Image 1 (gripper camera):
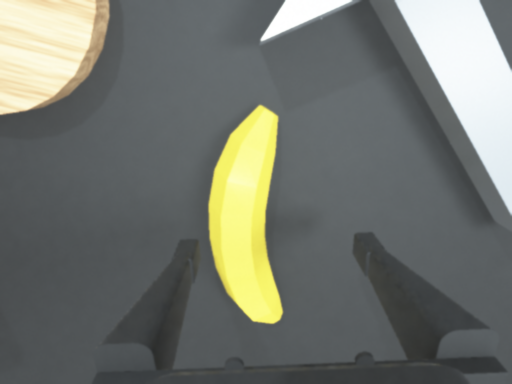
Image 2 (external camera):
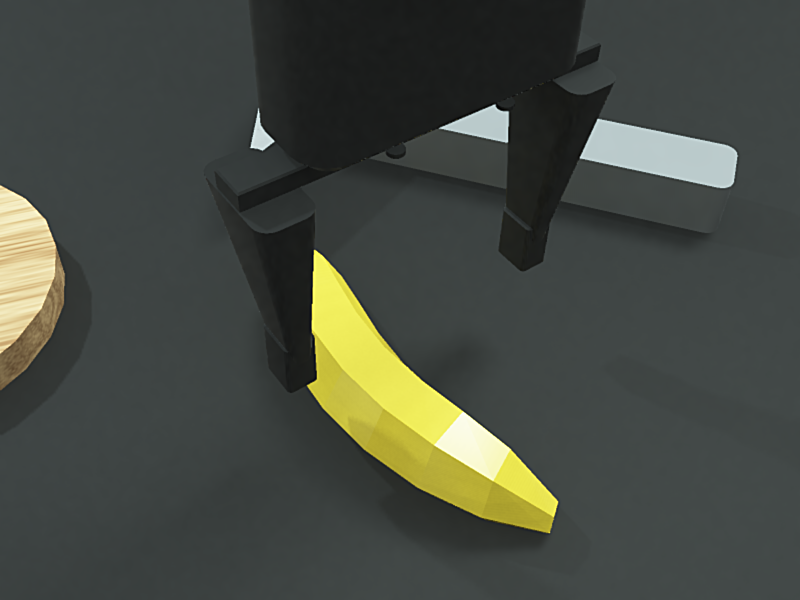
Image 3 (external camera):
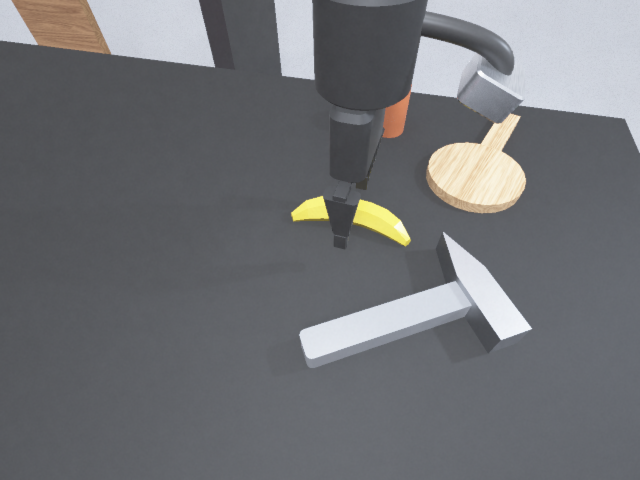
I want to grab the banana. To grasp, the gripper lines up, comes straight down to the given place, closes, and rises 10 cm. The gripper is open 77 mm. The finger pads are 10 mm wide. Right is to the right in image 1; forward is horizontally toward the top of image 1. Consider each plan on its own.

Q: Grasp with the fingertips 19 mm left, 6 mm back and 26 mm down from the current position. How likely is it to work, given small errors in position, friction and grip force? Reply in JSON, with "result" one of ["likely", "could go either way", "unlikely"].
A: {"result": "likely"}

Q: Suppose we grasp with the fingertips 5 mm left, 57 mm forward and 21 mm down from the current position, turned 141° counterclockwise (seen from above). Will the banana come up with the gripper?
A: No

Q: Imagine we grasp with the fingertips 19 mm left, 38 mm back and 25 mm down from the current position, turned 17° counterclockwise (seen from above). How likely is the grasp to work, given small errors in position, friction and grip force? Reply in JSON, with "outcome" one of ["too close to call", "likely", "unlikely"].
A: {"outcome": "likely"}
